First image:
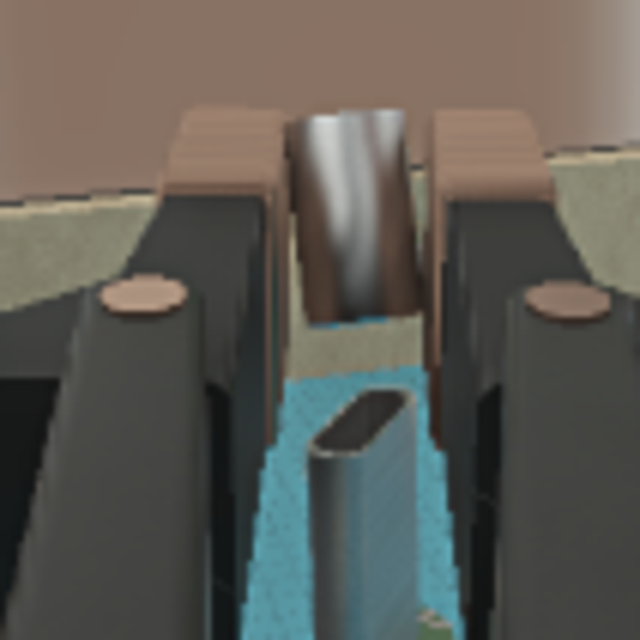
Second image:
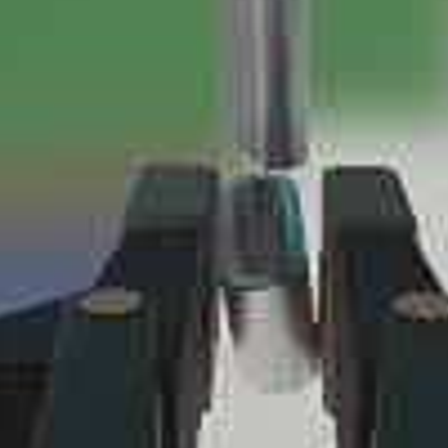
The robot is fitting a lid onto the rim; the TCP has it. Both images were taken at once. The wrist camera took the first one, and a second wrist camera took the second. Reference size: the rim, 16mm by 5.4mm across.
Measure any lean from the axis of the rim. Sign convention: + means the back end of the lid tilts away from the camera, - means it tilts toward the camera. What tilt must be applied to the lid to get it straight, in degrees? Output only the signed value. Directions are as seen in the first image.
-14
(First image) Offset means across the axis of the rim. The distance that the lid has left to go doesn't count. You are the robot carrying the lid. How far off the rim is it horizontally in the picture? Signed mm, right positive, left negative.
+0.9 mm
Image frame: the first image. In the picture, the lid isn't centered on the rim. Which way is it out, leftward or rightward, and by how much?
Rightward, 0.9 mm
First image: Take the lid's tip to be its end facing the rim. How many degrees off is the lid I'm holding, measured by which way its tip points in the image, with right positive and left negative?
5°
